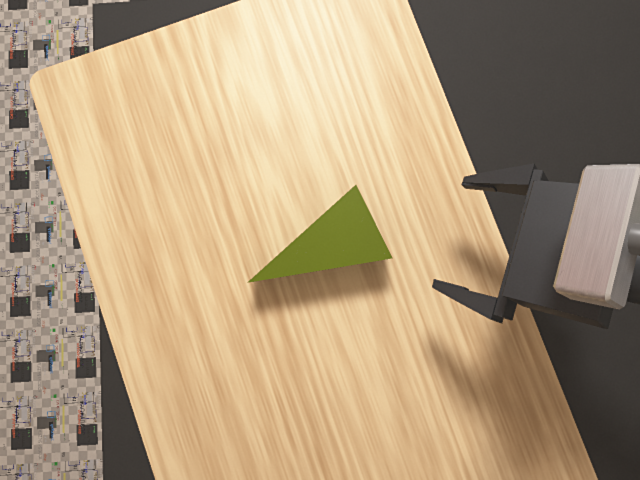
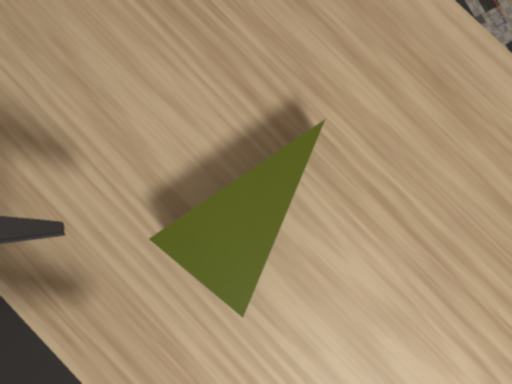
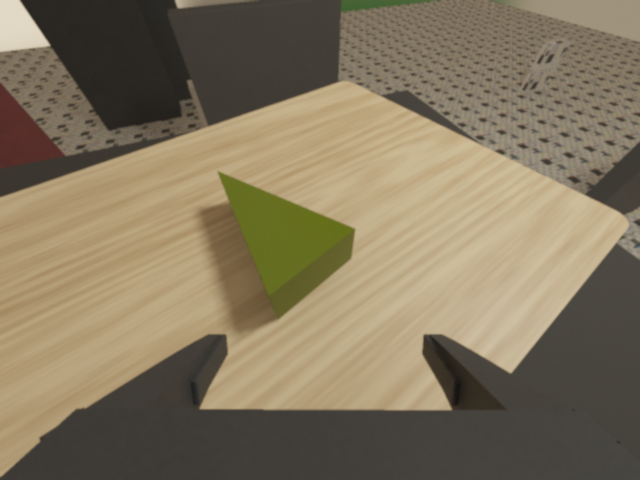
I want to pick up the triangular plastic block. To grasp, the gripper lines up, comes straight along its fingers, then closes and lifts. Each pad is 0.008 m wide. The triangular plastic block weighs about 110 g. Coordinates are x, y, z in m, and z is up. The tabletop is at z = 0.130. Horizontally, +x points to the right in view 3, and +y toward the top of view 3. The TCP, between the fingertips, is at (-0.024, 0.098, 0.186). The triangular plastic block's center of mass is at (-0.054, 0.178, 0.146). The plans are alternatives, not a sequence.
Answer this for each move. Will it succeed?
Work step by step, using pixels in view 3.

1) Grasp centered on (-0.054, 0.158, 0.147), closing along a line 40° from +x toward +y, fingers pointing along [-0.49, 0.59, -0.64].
Open fingertips: (224, 298) and (319, 235)
Their height above the table: 0.017 m
Way in: a finger hits the triangular plastic block at (342, 238).
Answer: No.

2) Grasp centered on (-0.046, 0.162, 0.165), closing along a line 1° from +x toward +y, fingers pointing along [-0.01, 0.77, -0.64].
Open fingertips: (224, 241) and (347, 239)
Their height above the table: 0.035 m
Way in: clear.
The fingers overlap it by 0.002 m from their tips.
They meet a corner or a slope.
That's too steep for friction to hold.
Answer: No.
